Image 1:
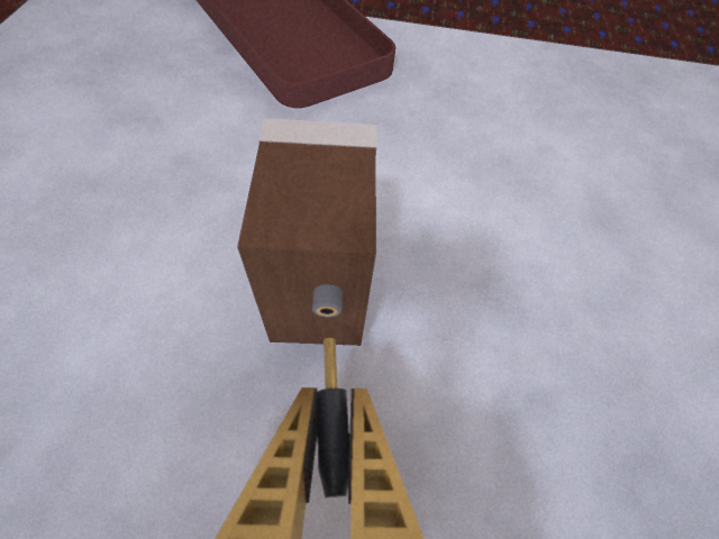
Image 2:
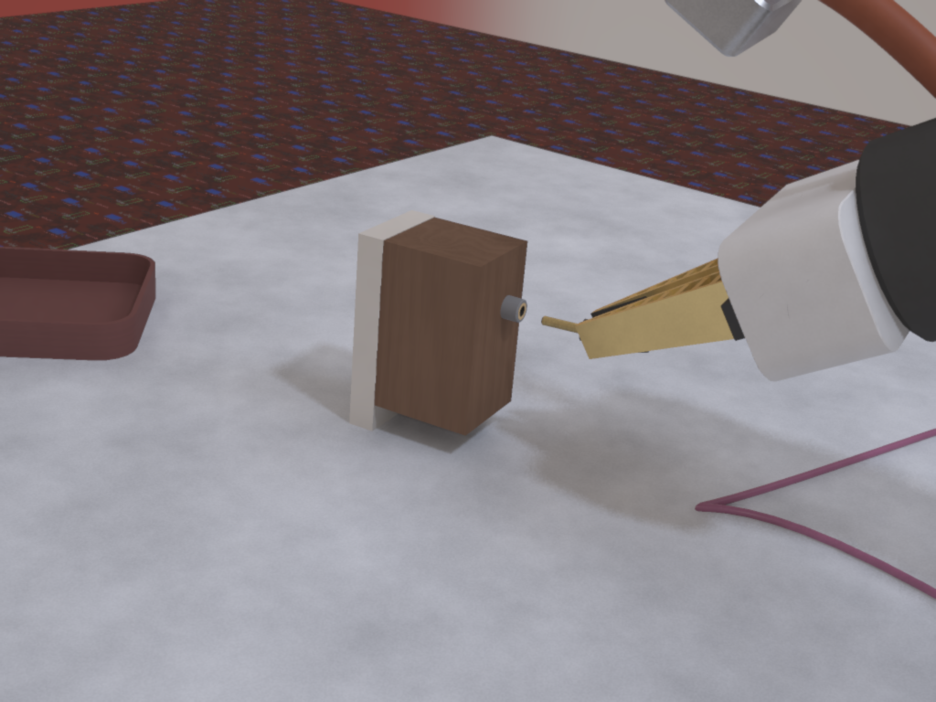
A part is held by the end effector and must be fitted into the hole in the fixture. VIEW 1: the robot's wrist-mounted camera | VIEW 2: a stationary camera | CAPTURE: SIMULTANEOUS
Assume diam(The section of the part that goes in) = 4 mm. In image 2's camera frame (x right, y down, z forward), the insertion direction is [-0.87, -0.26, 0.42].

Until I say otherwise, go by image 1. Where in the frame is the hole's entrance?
(326, 311)
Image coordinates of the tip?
(329, 338)
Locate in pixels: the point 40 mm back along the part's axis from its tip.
(334, 469)
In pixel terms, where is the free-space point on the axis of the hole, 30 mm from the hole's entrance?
(320, 400)
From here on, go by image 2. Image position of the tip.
(542, 320)
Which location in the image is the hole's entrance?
(522, 311)
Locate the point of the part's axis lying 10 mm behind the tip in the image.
(564, 325)
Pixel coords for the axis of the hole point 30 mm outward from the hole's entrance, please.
(587, 329)
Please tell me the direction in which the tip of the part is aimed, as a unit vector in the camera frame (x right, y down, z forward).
[-0.91, -0.23, 0.34]
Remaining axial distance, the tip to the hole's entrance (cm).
0.91 cm
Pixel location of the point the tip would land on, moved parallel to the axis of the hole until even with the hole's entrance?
(523, 314)
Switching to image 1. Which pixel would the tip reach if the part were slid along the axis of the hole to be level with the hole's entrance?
(330, 313)
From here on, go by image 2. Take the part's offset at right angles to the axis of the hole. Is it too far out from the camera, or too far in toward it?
Too far out from the camera, 2.0 mm.
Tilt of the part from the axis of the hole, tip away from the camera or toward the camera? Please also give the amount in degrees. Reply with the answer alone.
Toward, 5°
